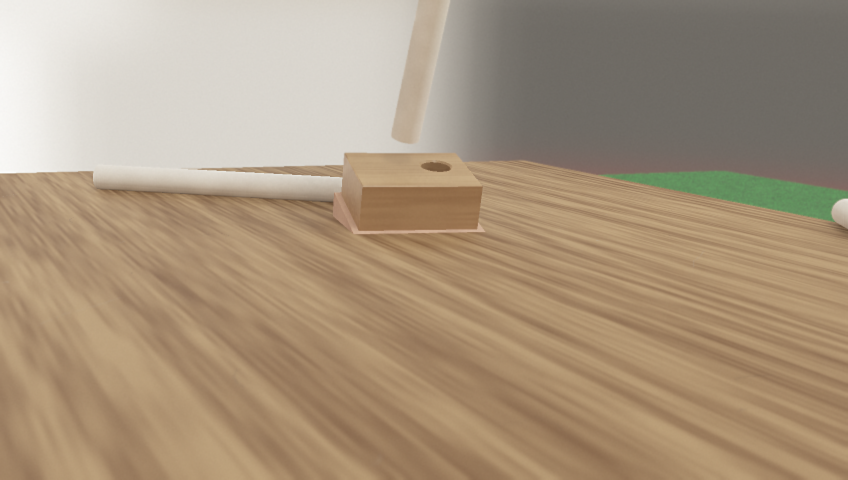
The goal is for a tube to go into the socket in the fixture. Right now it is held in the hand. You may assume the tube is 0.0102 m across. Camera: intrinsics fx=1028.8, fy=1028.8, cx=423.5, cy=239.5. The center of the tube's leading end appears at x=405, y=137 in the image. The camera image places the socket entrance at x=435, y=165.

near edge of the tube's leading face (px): x=404, y=143
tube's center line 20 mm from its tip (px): x=416, y=84
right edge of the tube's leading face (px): x=419, y=140
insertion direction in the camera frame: [-0.10, 0.91, 0.41]
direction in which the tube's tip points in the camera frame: [-0.20, 0.87, 0.46]
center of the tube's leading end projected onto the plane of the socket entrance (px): x=402, y=162
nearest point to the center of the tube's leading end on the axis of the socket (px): x=438, y=141

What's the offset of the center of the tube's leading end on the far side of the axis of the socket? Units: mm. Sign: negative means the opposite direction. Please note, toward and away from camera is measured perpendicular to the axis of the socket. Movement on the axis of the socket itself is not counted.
0

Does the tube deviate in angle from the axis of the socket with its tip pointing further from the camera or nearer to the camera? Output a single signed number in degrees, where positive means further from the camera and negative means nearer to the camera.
4

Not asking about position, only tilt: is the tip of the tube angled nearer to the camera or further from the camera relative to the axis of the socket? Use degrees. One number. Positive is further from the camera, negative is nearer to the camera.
4

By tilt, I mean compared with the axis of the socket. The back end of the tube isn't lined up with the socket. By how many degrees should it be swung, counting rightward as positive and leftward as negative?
-6°

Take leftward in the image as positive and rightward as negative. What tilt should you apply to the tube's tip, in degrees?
-6°

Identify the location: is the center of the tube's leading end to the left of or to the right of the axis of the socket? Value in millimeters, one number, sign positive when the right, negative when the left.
-12

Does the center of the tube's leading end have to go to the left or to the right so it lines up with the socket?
right
